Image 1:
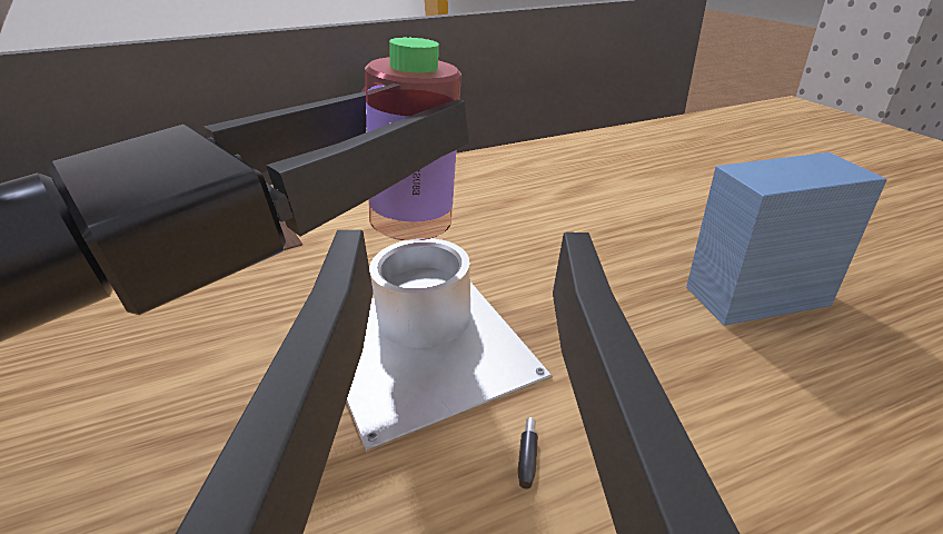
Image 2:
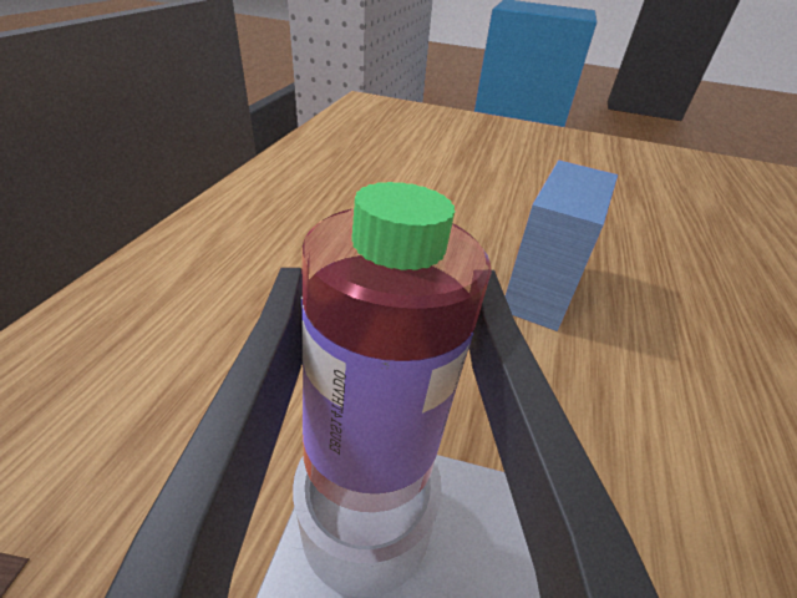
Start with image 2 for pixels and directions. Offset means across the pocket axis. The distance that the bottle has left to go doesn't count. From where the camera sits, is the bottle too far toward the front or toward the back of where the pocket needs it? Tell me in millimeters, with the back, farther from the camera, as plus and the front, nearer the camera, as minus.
-4 mm
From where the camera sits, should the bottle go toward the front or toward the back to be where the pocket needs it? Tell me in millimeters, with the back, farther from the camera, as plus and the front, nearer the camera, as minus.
+4 mm
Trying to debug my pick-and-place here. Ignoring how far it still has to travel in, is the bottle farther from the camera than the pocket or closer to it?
Closer
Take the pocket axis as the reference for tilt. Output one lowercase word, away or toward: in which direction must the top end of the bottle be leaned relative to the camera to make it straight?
toward
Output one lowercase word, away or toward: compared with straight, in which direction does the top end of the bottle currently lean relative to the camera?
away
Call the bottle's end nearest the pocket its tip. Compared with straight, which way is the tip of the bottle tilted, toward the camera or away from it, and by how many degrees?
Toward the camera, 5°
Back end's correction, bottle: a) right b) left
b
